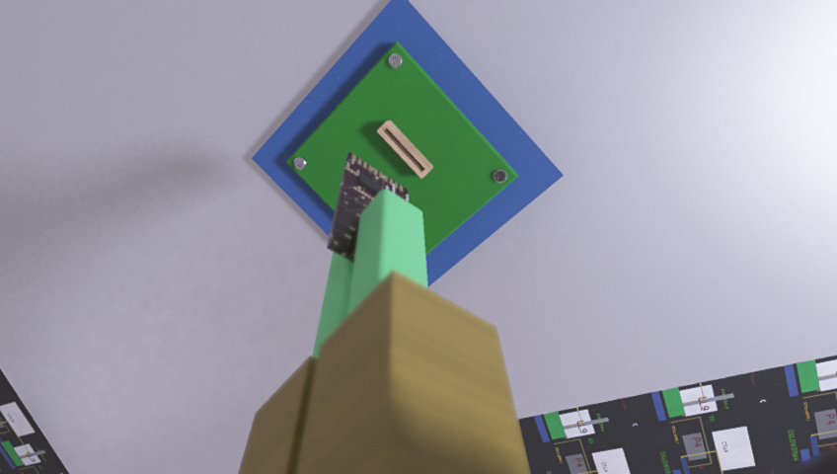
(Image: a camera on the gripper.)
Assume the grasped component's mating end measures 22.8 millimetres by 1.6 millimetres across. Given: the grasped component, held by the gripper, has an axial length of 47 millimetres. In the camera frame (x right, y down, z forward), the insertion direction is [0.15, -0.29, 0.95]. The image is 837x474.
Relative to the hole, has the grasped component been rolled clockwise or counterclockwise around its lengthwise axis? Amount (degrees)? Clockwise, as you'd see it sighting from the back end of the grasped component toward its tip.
counterclockwise, 7°
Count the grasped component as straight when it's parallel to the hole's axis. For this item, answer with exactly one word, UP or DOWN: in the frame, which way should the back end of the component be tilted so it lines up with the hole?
UP
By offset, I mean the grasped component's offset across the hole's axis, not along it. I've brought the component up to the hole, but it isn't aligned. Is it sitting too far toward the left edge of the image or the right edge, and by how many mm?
The left edge, 1.1 mm
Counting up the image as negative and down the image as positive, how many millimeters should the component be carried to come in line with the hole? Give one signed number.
-1.6 mm
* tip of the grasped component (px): (378, 172)
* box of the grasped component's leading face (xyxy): [346, 151, 408, 192]
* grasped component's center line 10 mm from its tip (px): (376, 188)
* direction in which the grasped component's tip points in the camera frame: [-0.02, -0.58, 0.81]
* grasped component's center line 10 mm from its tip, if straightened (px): (370, 178)
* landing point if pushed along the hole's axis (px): (401, 154)
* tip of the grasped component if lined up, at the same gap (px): (381, 167)
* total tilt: 21°
